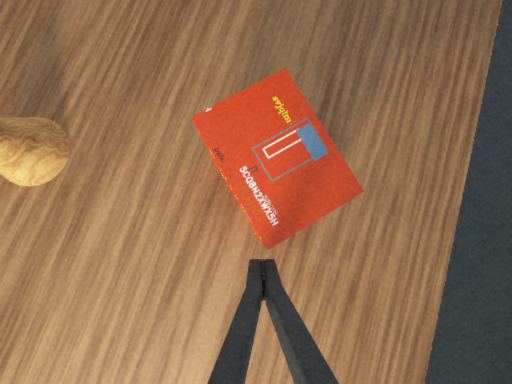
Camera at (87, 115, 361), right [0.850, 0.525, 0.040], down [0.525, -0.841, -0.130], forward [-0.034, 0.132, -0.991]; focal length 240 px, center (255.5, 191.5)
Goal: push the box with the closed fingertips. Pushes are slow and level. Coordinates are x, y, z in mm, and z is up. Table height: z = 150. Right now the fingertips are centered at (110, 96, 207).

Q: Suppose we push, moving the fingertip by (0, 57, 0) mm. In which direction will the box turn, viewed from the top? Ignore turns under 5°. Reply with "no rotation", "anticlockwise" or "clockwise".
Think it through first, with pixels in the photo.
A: The push goes from (261, 269) to (306, 192).
In the photo, it goes mostly up.
The center of mass is at (269, 170). Projected to the push's height, it's at (272, 165).
The push's line passes right of the center of mass.
Pushing up, right of the center of mass, turns it counterclockwise.
Answer: anticlockwise
